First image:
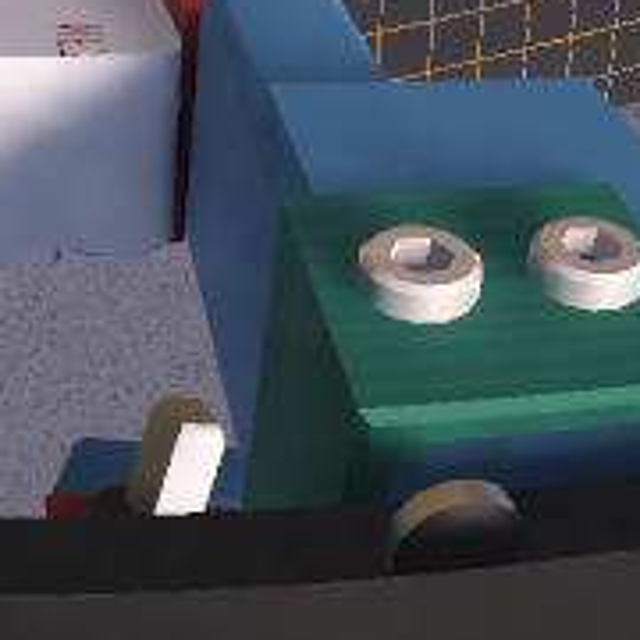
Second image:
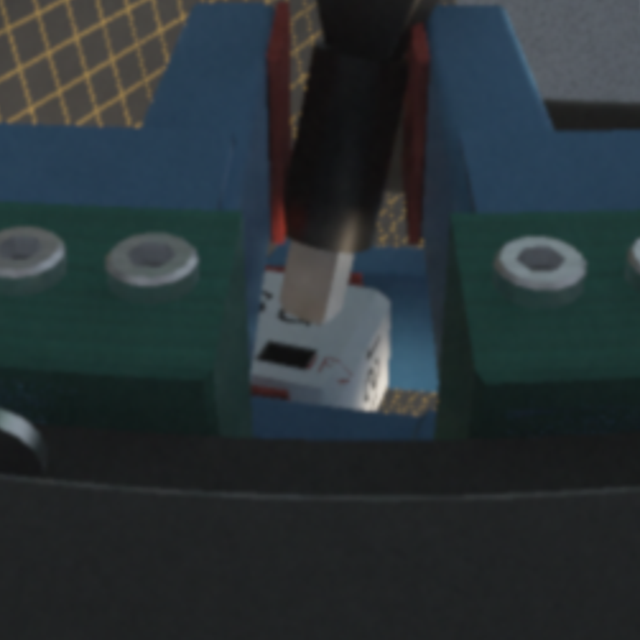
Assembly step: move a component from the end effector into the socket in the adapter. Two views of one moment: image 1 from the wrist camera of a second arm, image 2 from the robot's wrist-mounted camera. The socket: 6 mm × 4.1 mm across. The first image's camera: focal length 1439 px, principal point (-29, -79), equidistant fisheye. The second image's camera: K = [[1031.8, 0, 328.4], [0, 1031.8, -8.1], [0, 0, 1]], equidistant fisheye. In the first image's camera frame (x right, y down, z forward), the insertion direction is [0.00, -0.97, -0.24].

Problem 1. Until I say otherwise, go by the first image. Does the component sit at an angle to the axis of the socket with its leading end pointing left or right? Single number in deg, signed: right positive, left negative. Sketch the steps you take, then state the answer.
Leading end at (192, 410)
10 mm back along its center line: (157, 523)
If it were straight, that would be at (183, 516)
The difference has a component of 26.2 px left
At about 12.98 px/mm, that's 26.2 / 12.98 = 2.0 mm
Its tail end leans asin(2.0 / 10) = 12° that way, so its leading end points right
Final answer: 12
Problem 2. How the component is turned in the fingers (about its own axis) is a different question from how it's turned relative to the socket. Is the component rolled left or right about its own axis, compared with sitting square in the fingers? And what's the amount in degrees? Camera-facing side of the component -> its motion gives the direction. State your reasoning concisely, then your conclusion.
Across its leading end, its midline runs from (174, 409) to (210, 412)
Square in the fingers, that would run from (173, 405) to (211, 416)
So it's rolled about 27° right
Final answer: Right, 27 degrees
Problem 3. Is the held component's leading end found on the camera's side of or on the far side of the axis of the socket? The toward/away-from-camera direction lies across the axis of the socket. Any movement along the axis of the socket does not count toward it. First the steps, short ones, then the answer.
The first image: leading end at (192, 410), socket at (64, 223)
The second image: leading end at (308, 315), socket at (286, 355)
Let g be the gap along the axis, d the offset away from the first image's camera, and s the offset to the right in the first image
s ≈ 10.2 mm
In the first image it looks 13.9 mm out along the axis: 0.9 g - 0.44 d + 0.02 s = 13.9
In the second image it looks 2.4 mm across the axis (right is positive): -0.97 d - 0.24 s = 2.4
Solving: g = 12.8 mm, d = -5.0 mm
Final answer: Camera's side
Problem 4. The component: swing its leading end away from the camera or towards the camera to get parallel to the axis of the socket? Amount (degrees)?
Towards, 9 degrees
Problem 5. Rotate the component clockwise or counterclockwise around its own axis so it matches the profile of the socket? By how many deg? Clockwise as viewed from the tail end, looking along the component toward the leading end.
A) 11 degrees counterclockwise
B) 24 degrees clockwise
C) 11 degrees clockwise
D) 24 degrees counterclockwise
A
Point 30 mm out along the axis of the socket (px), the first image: (54, 542)
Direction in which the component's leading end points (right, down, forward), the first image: [0.22, -0.97, -0.11]
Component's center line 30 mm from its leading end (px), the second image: (363, 47)
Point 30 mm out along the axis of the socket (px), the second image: (284, 132)
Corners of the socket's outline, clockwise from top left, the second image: (269, 341), (314, 350), (303, 368), (257, 359)
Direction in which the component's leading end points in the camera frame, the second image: [-0.19, 0.98, 0.08]
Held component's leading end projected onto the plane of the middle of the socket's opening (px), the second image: (308, 408)
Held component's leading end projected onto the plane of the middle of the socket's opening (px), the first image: (203, 259)
